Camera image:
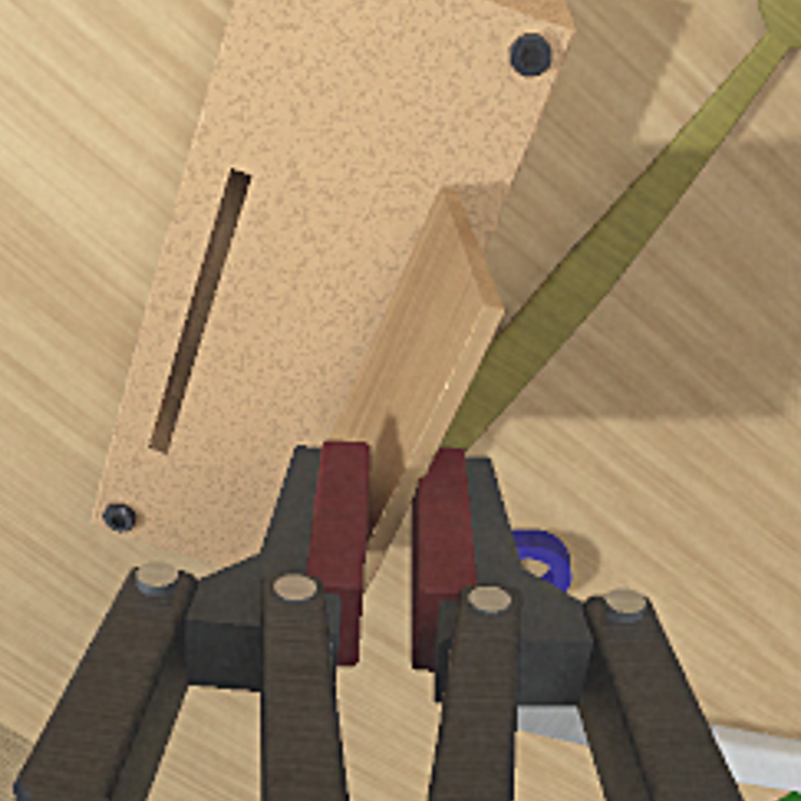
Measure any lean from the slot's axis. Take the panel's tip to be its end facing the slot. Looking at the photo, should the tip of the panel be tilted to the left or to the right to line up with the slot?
To the right.

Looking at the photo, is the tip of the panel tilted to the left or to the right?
To the left.

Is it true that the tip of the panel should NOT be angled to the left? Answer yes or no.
yes

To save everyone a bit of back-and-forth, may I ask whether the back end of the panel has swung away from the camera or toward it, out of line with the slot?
Toward

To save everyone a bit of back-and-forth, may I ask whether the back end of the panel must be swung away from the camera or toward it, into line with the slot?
Away

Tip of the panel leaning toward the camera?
No

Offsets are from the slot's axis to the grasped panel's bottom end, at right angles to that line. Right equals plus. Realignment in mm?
-31 mm

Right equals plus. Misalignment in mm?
31 mm

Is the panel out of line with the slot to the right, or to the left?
right

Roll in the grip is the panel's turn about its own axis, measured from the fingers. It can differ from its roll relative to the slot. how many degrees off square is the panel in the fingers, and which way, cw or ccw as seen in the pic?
18.3° cw

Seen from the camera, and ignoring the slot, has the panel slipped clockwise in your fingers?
Yes

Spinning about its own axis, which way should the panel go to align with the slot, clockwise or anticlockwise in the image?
It should go anticlockwise.

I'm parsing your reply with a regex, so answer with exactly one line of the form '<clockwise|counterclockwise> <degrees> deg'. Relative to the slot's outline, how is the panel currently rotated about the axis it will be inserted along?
clockwise 3.4 deg

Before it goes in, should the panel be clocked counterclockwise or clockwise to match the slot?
counterclockwise
